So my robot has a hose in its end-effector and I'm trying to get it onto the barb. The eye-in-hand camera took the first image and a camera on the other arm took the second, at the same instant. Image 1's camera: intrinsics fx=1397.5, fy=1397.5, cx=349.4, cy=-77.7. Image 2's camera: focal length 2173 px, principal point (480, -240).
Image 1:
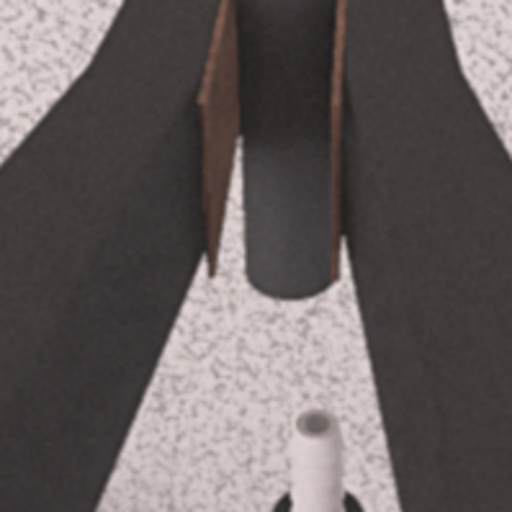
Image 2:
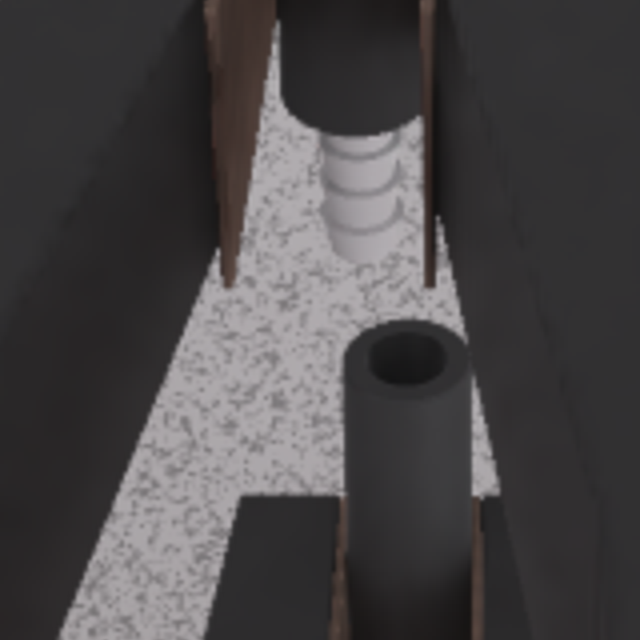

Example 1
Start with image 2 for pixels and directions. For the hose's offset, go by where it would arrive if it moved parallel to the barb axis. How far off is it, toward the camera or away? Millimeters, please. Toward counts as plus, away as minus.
-5.6 mm
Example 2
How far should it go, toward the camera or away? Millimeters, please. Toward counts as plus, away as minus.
+5.6 mm
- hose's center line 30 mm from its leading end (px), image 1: (288, 46)
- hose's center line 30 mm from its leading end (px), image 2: (410, 626)
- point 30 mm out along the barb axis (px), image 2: (371, 524)
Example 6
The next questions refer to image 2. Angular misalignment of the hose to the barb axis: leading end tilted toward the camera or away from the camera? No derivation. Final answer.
away
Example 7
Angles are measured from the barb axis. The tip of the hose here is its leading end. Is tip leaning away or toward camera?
away
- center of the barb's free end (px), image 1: (317, 423)
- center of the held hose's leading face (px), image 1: (292, 271)
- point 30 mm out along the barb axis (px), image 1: (315, 204)
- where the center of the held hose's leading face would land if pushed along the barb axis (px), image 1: (294, 389)
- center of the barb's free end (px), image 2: (363, 242)
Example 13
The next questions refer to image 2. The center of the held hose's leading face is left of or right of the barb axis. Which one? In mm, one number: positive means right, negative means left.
3.3
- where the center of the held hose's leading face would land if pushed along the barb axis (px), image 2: (403, 195)
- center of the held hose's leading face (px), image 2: (407, 358)
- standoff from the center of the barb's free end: 17.0 mm
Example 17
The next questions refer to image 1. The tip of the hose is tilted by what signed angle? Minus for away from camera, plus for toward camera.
-3°
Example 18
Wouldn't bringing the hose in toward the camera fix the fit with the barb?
Yes
